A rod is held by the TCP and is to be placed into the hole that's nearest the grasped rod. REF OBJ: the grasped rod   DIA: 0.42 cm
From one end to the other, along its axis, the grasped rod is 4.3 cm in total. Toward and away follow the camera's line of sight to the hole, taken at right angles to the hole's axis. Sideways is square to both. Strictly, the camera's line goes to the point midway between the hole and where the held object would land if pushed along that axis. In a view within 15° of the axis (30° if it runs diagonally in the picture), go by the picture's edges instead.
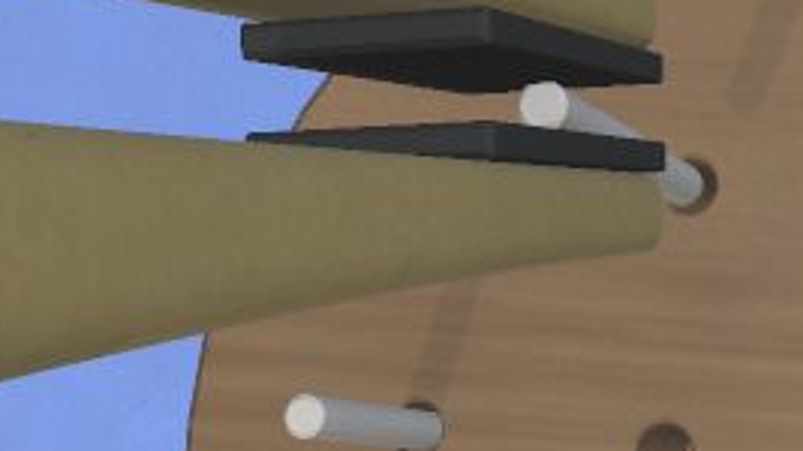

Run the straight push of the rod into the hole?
No. Tilt the rod's tail end 2.4 degrees further from the camera, pivoting on its tip. Move the rod 2.8 mm further from the camera. Then slide it straight in.
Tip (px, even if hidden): (683,185)
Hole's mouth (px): (687,184)
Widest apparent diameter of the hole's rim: 57 px
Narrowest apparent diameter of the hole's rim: 53 px
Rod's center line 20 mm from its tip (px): (625,153)
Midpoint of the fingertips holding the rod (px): (564,118)
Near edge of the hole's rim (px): (710,198)
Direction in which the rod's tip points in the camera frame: [0.25, 0.11, 0.96]
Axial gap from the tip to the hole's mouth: 8.8 mm
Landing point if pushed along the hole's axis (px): (707,200)
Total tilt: 2.5 degrees
